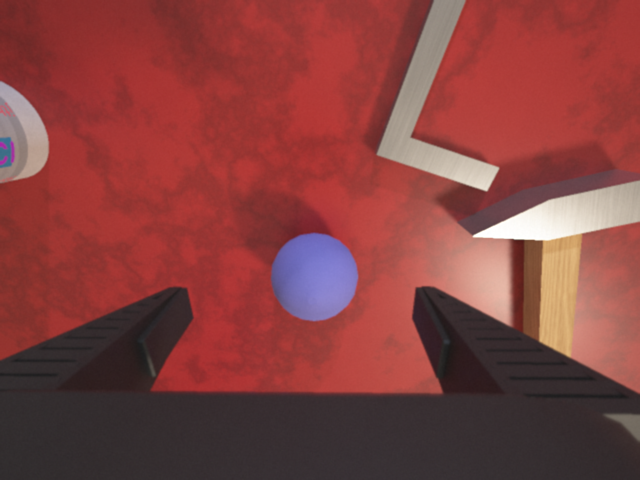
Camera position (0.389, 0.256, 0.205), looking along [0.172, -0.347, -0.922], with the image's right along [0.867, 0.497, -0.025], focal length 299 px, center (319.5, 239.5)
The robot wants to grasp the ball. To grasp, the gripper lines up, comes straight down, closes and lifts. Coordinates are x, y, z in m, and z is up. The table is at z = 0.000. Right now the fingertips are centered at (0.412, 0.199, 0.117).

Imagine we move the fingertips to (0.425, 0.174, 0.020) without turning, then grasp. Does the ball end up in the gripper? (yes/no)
yes

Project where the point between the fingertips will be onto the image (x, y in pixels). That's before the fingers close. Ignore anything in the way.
(311, 255)

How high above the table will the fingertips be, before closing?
0.020 m

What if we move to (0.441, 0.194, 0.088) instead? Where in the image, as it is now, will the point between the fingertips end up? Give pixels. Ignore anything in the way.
(355, 300)

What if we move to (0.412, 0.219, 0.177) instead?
(330, 446)

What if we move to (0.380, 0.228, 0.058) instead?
(281, 159)

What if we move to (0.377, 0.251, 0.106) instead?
(282, 108)
